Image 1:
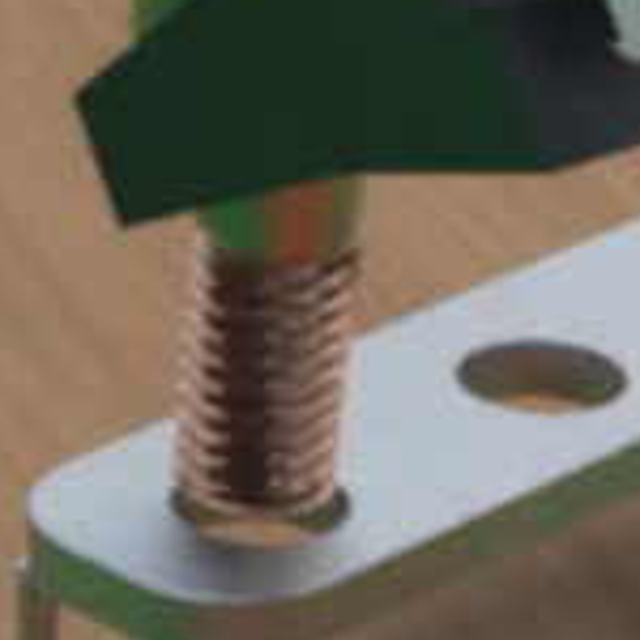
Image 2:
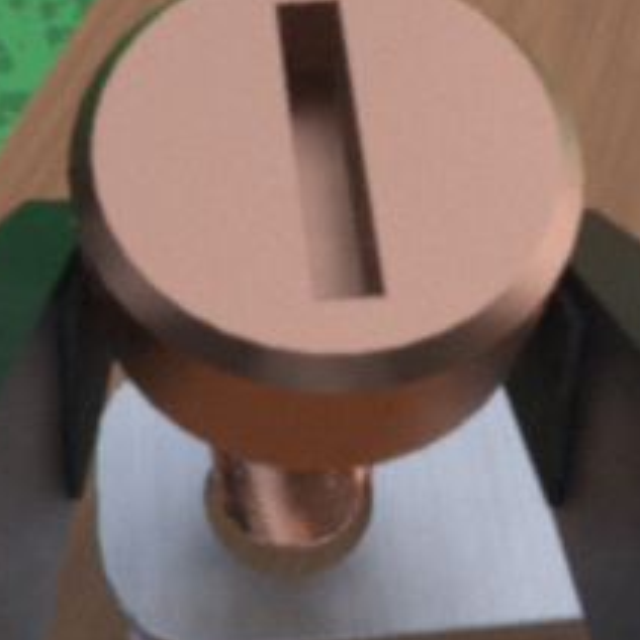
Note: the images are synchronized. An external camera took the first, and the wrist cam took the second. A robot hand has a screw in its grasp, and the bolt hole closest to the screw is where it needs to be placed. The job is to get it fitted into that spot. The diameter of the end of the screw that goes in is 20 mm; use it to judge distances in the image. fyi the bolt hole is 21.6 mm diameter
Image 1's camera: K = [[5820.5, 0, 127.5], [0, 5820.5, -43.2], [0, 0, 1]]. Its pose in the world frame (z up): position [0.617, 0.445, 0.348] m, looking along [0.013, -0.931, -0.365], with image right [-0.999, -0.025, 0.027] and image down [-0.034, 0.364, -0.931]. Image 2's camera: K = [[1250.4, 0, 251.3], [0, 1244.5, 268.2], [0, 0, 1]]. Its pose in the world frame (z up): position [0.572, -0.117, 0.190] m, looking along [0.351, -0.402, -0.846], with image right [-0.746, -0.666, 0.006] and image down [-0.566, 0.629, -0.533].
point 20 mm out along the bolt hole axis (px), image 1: (266, 347)
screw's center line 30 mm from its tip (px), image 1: (275, 254)
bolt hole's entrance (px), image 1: (260, 502)
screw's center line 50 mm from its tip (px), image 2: (309, 299)
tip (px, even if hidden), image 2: (290, 475)

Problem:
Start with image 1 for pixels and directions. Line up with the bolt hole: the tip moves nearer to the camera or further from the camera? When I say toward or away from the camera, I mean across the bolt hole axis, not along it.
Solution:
nearer

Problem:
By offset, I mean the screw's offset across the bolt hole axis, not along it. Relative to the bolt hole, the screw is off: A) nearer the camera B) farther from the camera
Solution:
B
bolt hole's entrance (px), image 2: (288, 494)

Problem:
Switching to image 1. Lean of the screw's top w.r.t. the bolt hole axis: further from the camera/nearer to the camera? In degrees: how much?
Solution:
nearer, 3 degrees

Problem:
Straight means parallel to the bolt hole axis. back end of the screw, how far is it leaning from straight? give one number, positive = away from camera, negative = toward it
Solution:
-3°
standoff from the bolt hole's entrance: 2.1 mm
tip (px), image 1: (252, 481)

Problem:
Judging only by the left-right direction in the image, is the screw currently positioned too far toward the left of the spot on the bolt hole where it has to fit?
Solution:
Yes
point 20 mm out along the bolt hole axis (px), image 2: (294, 427)

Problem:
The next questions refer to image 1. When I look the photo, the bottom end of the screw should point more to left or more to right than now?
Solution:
right
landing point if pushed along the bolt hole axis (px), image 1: (252, 497)
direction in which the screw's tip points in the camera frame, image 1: [-0.08, 0.91, 0.42]
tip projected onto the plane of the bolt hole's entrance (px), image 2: (289, 482)
